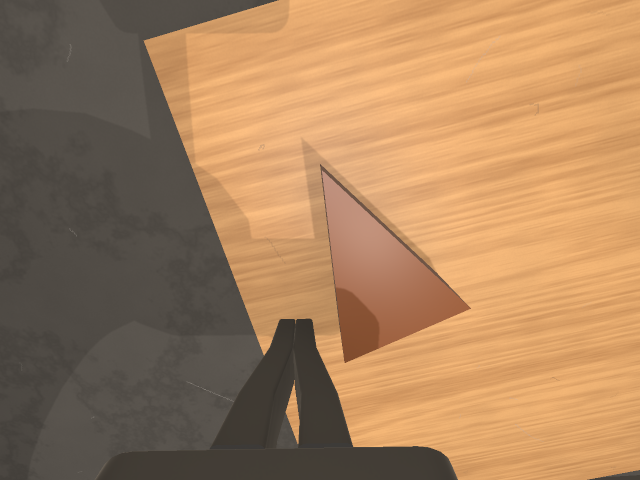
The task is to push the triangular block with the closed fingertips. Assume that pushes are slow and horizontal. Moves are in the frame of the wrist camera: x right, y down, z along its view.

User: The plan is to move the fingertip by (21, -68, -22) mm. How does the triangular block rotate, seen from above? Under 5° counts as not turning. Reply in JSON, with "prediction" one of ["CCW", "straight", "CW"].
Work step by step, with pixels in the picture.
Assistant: The push goes from (296, 337) to (337, 205).
In the picture, it goes mostly up.
The center of mass is at (373, 270). Projected to the push's height, it's at (370, 264).
The push's line passes left of the center of mass.
Pushing up, left of the center of mass, turns it clockwise.
Answer: {"prediction": "CW"}

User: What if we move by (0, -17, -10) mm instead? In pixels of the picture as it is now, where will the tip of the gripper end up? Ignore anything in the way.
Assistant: (294, 311)
